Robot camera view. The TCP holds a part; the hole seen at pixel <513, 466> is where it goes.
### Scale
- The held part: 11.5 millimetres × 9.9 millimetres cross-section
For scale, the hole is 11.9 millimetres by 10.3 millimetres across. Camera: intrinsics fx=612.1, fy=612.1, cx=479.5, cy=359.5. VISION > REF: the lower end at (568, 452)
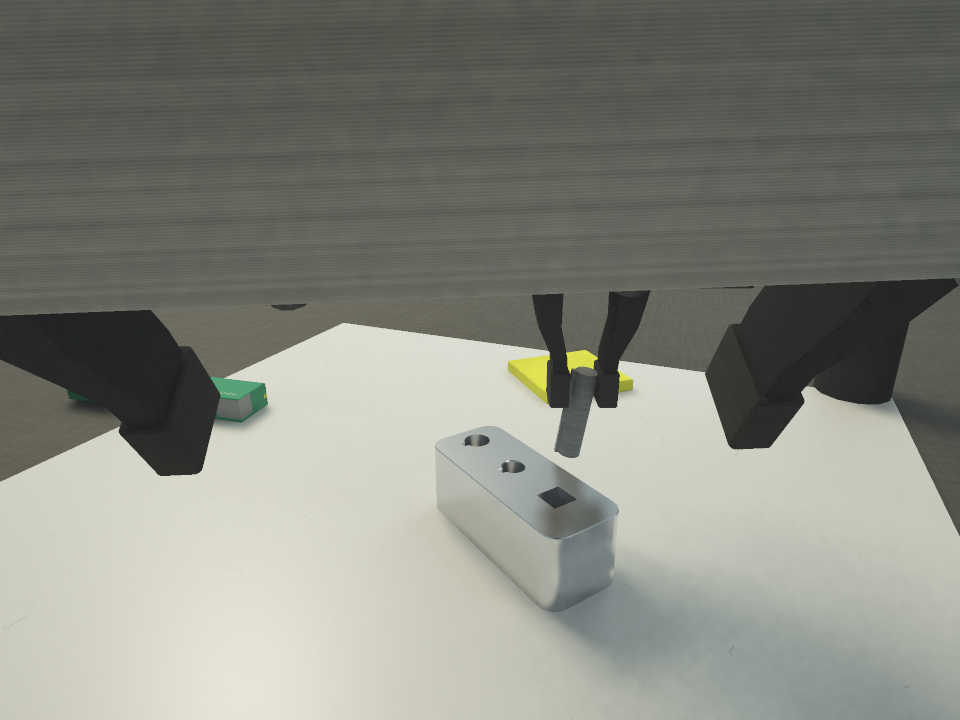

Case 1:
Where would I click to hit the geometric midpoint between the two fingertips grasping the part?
(580, 399)

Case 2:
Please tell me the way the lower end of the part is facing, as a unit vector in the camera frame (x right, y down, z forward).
[-0.14, 0.91, 0.38]

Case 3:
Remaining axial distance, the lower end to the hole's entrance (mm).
2.2 mm

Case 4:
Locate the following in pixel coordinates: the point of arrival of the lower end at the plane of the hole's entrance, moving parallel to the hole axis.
(568, 456)

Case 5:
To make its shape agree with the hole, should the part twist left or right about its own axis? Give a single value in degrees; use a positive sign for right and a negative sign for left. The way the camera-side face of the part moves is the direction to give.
34.2

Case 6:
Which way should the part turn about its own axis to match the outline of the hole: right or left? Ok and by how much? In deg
34.2° right

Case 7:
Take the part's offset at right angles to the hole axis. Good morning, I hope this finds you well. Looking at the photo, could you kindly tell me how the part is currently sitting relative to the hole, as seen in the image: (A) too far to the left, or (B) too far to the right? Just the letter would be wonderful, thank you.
B

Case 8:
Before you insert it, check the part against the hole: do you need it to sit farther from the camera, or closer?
Closer

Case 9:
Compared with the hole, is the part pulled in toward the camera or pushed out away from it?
Pushed out
